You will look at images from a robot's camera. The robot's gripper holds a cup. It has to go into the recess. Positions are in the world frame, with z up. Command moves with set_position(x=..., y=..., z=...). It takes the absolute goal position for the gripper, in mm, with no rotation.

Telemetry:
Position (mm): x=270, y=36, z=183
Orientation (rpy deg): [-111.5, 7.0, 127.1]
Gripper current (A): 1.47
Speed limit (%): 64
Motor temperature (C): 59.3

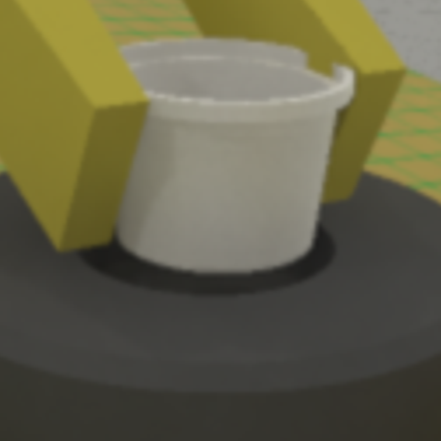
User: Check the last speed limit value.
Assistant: 64%
